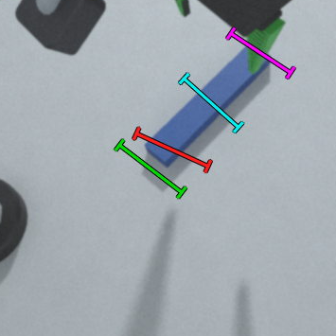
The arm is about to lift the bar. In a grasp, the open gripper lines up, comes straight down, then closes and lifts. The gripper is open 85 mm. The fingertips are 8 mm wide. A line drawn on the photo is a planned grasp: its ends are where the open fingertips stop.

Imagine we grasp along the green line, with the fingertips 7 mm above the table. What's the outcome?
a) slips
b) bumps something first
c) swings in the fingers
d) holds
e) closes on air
e
